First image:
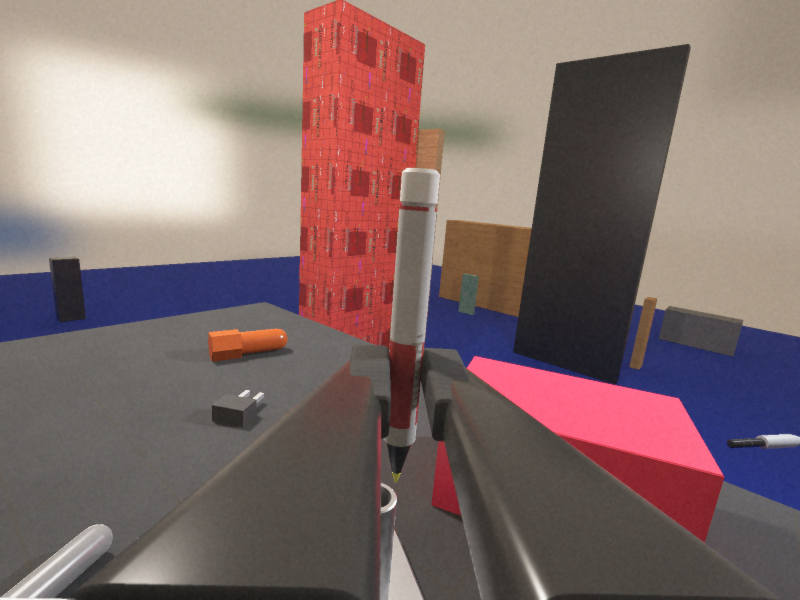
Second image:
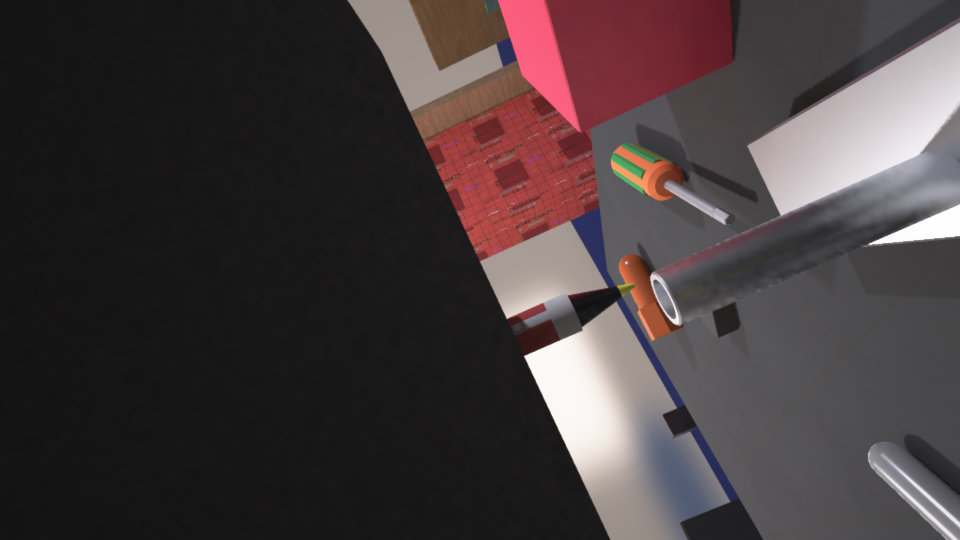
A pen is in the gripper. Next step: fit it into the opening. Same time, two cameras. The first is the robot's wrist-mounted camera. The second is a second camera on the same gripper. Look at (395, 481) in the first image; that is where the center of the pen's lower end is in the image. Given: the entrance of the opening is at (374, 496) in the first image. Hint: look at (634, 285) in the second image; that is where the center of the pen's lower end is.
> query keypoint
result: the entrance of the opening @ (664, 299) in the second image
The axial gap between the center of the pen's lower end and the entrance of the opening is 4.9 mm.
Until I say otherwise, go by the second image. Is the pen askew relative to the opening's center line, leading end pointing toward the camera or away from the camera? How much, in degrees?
toward, 0.1°

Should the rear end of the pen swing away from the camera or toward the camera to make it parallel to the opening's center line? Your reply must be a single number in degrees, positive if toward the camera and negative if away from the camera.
0.1

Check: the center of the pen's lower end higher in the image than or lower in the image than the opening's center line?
higher

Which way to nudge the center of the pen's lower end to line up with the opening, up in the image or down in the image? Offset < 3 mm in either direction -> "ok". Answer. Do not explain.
down

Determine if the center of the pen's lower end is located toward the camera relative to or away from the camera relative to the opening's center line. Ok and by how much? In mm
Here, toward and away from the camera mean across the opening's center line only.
toward, 1.9 mm

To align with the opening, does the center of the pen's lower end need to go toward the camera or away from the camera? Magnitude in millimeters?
away, 1.9 mm
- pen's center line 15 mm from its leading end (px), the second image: (572, 312)
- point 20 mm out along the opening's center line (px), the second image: (582, 334)
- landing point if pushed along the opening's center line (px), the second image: (654, 276)
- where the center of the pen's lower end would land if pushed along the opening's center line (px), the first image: (394, 495)
